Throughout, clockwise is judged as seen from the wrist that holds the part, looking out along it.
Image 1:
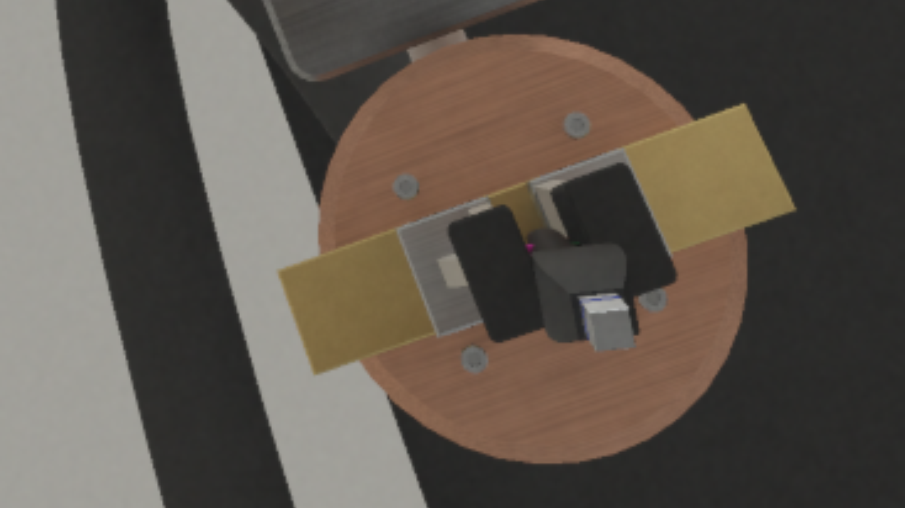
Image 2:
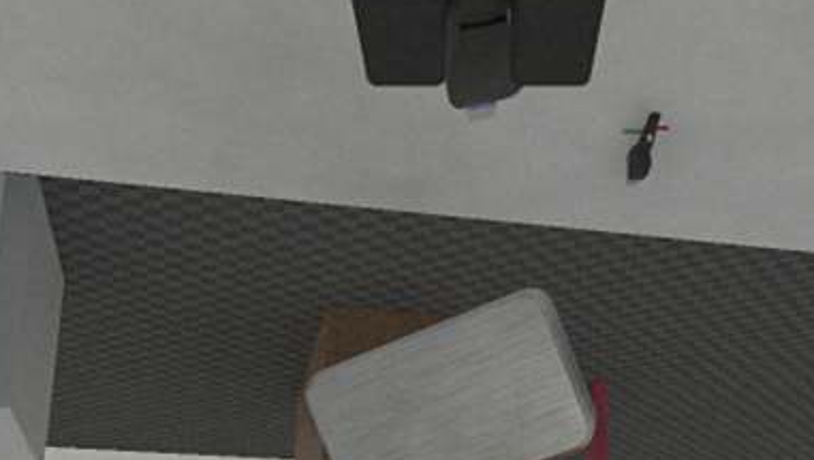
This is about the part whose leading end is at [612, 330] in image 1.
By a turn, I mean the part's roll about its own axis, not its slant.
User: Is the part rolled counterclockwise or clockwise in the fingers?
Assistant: Counterclockwise
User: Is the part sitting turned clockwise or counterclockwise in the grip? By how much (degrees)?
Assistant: Counterclockwise, 12.4°
